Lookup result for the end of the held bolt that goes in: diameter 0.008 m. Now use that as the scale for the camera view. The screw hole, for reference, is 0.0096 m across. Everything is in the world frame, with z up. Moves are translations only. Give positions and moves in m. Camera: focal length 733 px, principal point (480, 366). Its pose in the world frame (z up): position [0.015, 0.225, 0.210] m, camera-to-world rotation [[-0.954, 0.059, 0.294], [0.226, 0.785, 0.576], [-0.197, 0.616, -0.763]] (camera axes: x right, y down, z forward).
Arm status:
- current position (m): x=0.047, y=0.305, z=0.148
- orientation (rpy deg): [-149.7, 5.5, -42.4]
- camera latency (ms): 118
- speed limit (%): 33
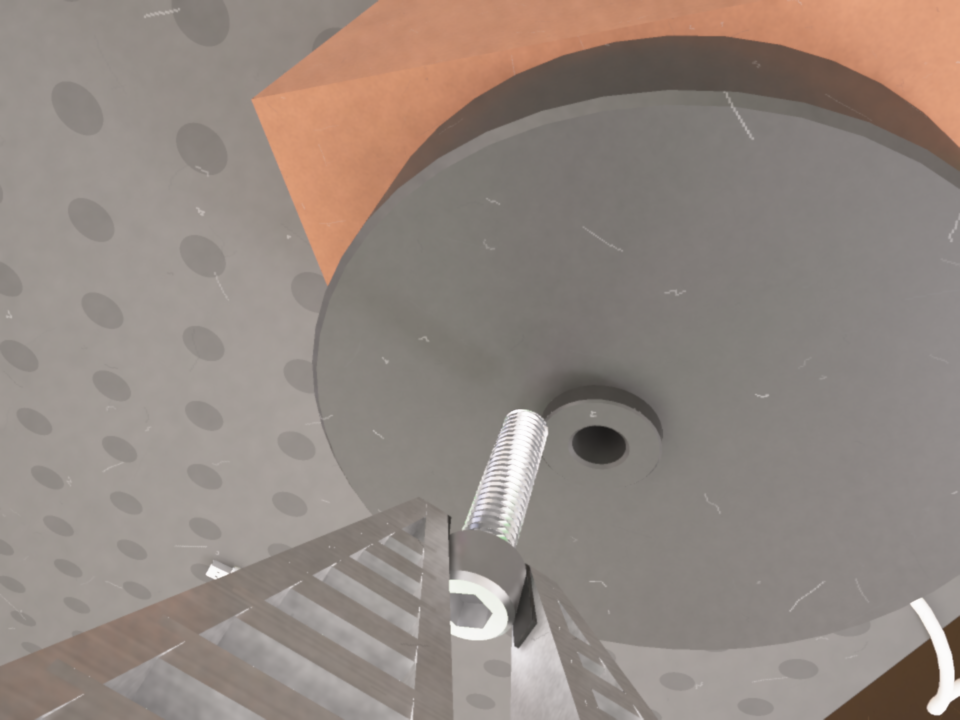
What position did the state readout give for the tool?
x=0.047, y=0.305, z=0.148
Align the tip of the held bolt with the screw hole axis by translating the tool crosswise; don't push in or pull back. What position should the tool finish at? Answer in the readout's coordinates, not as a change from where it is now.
x=0.036, y=0.314, z=0.148
